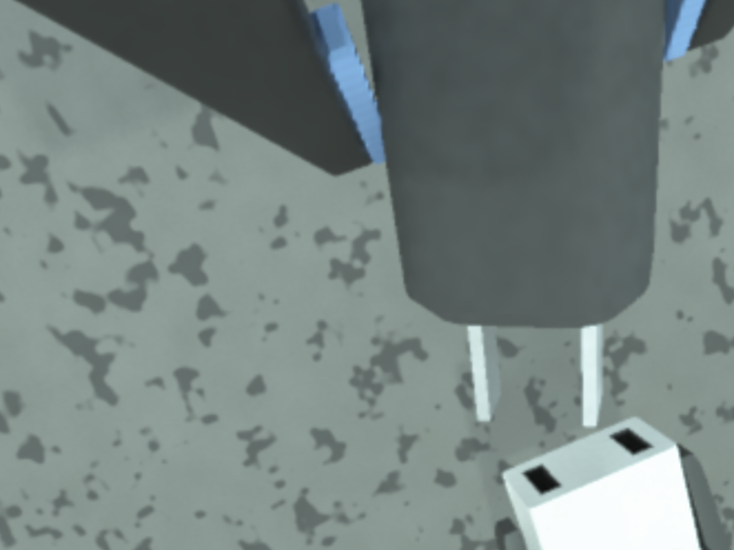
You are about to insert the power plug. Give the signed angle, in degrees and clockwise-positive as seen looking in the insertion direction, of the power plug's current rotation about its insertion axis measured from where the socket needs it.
+30°

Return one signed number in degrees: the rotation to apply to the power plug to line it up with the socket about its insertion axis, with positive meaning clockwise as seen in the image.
-30

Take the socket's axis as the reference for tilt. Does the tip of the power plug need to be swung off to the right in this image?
Yes.

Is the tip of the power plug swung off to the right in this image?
No.

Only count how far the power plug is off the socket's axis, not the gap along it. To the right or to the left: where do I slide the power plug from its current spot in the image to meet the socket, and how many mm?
To the right, 3.8 mm

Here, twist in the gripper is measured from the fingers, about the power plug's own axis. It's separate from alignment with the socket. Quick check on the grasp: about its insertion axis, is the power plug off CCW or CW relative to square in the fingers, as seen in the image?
CW

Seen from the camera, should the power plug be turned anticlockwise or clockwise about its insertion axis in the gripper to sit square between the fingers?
Anticlockwise

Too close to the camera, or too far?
Too close.

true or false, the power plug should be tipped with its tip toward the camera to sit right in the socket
true

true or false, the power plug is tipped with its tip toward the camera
false
